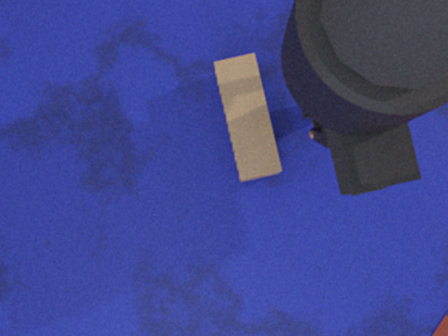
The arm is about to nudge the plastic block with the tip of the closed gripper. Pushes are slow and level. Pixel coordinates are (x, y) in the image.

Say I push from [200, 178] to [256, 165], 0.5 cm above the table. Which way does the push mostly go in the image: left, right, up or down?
right

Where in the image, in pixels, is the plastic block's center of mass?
[247, 120]

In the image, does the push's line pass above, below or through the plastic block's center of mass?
Below it

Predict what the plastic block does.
It slides, and turns counterclockwise by about 35° (seen from above).
